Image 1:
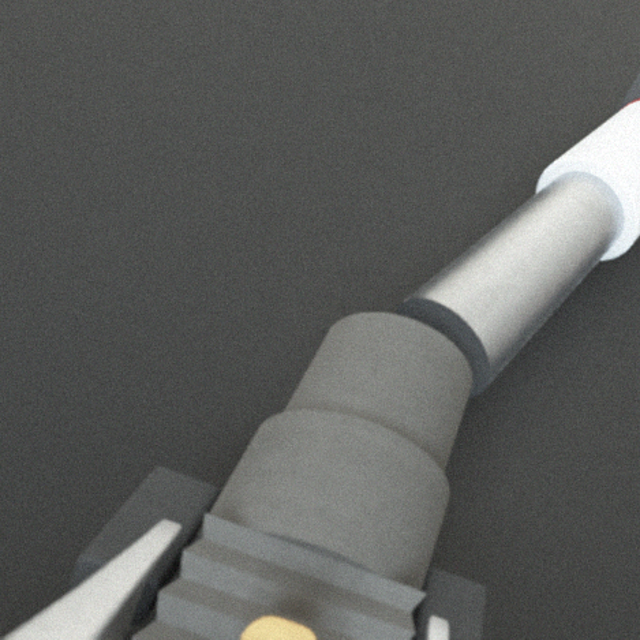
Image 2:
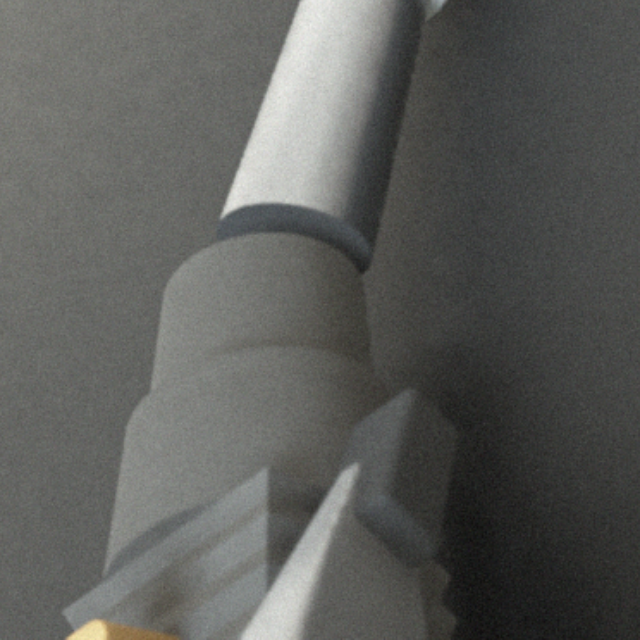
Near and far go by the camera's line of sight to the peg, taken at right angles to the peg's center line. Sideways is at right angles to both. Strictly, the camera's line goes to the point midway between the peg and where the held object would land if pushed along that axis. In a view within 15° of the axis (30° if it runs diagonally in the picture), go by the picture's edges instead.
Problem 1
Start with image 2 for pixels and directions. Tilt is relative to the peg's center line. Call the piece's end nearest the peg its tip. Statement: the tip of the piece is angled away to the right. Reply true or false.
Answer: false
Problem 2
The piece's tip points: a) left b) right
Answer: a
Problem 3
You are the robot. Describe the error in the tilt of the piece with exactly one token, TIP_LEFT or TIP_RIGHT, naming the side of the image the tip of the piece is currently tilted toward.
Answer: TIP_LEFT
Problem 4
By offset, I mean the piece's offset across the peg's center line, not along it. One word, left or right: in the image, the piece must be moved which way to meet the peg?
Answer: right
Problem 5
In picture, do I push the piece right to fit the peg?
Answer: Yes
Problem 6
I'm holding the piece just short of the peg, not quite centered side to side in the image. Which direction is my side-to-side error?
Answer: Leftward.
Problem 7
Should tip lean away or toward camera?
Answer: toward
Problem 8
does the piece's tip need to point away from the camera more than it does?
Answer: no
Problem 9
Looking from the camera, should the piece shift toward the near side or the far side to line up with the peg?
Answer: Near side
